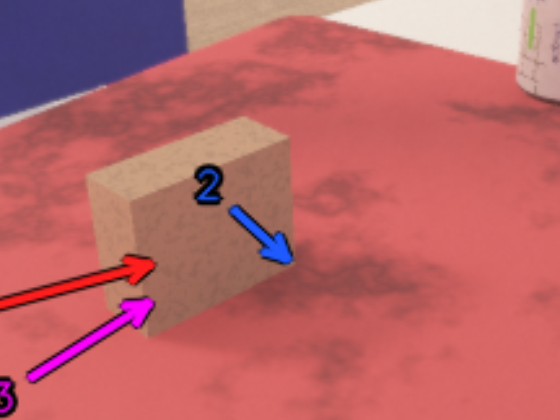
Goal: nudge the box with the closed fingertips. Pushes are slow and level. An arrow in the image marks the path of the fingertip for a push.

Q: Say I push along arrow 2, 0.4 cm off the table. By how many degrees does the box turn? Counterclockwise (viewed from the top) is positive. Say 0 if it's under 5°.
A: -40
